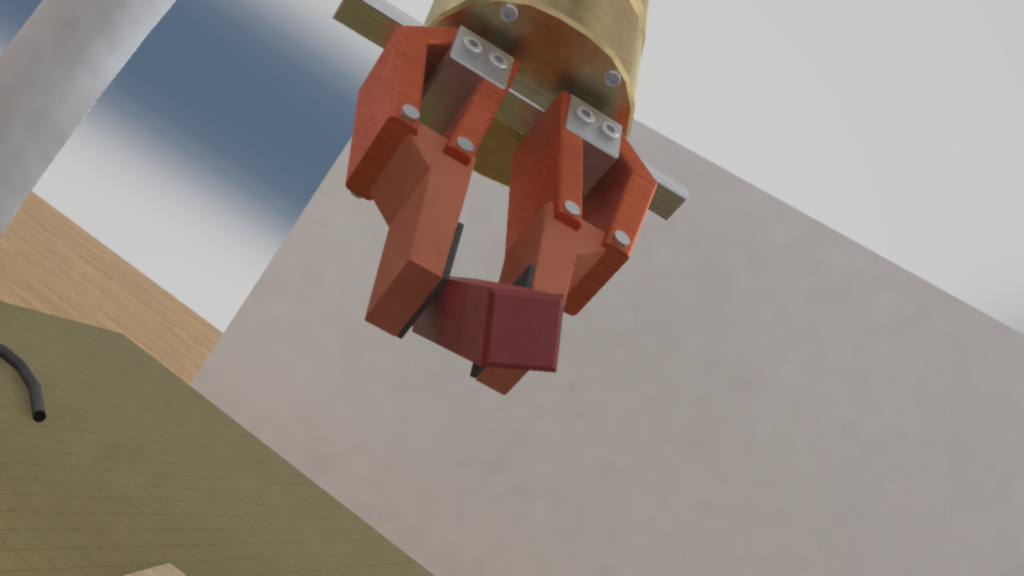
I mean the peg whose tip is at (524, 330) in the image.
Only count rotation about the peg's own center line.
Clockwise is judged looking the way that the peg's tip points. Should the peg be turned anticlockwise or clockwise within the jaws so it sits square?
Anticlockwise

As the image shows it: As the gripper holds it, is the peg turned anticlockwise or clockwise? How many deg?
23 degrees anticlockwise

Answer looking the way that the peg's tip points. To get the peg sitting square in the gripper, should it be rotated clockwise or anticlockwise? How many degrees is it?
23 degrees anticlockwise

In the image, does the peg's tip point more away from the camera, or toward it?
Toward

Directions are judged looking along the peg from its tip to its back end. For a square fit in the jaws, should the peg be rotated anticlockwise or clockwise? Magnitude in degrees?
23 degrees clockwise
